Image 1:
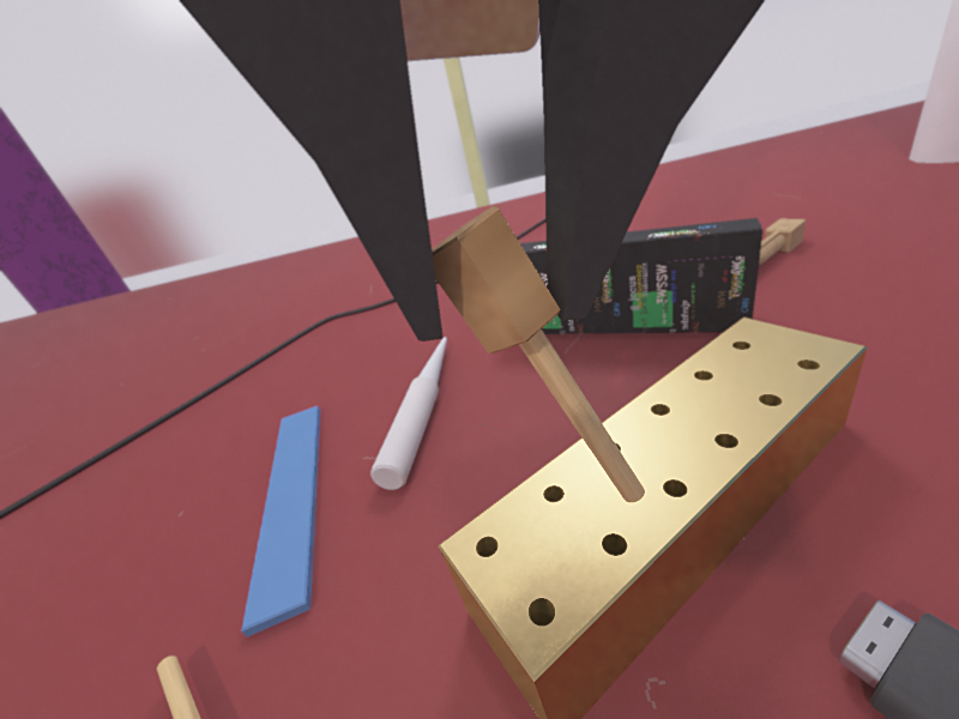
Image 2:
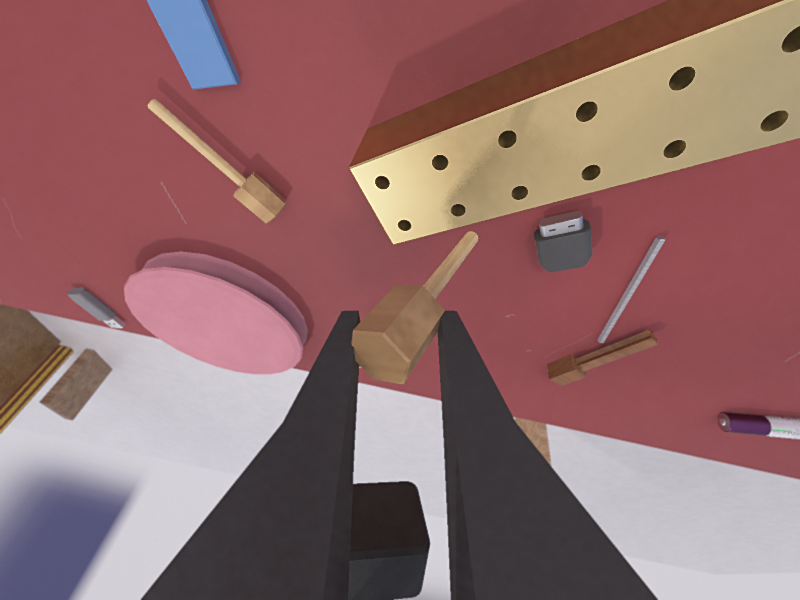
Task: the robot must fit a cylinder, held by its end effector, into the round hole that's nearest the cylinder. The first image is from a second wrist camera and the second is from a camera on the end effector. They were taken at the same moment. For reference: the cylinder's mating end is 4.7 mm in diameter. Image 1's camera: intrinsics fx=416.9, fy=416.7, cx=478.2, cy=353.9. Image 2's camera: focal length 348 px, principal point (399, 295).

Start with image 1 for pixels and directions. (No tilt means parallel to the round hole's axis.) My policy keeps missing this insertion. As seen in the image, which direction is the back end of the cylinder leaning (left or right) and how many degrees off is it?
Left, 22 degrees
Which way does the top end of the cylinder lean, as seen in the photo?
Left
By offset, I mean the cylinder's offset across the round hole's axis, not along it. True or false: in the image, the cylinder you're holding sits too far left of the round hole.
False
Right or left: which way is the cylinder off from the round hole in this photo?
It's off to the right.
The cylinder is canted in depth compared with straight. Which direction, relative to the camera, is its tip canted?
Toward the camera
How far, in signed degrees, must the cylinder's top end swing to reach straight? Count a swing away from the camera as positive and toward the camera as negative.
-3°
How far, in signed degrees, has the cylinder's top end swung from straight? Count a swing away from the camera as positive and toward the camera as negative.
+3°
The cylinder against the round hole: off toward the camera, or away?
away
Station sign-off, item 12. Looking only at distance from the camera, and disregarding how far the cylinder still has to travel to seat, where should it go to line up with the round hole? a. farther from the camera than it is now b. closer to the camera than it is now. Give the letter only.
b
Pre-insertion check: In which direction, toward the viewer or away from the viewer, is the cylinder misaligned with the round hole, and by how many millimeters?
Away from the viewer, 1.8 mm
